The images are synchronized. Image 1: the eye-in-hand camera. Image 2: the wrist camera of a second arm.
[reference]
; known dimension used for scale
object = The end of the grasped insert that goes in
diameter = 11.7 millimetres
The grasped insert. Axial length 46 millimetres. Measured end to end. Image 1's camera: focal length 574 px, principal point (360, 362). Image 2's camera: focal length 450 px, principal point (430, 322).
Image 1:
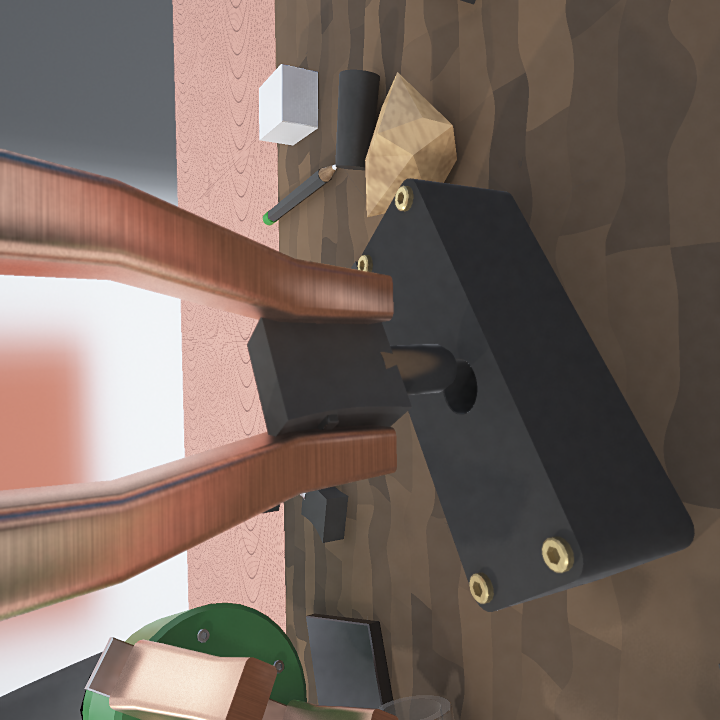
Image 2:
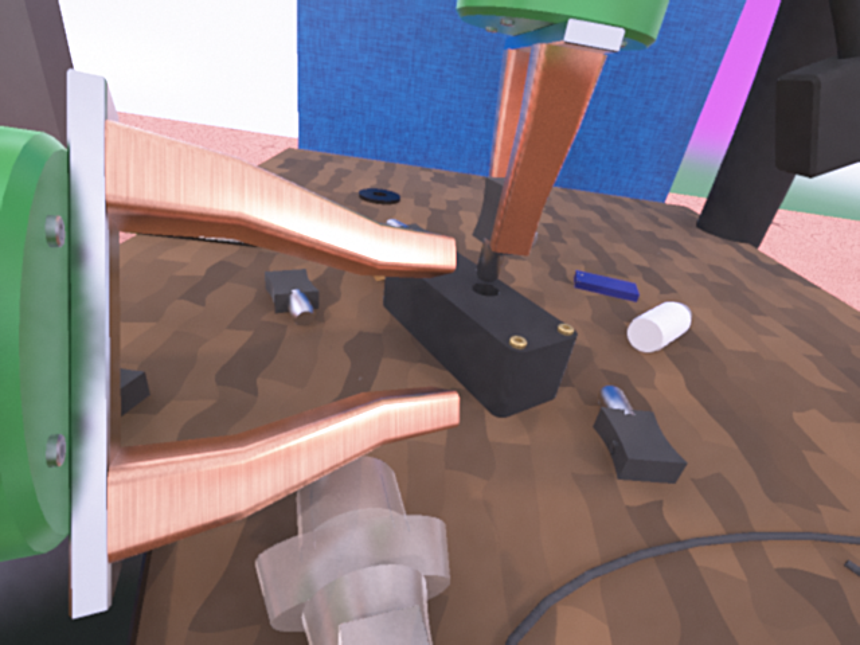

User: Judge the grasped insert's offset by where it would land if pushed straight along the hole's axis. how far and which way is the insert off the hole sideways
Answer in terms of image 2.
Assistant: 1.0 mm left
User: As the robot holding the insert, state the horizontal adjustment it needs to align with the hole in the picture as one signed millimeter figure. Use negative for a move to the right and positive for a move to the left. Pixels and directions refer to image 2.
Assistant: -1.0 mm
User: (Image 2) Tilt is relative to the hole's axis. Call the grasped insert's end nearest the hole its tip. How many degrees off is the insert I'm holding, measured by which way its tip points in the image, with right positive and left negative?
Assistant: -2.4°
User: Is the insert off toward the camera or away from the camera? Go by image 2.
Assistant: away from the camera
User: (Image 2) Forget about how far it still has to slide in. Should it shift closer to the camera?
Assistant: Yes
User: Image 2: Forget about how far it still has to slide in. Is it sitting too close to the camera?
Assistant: No
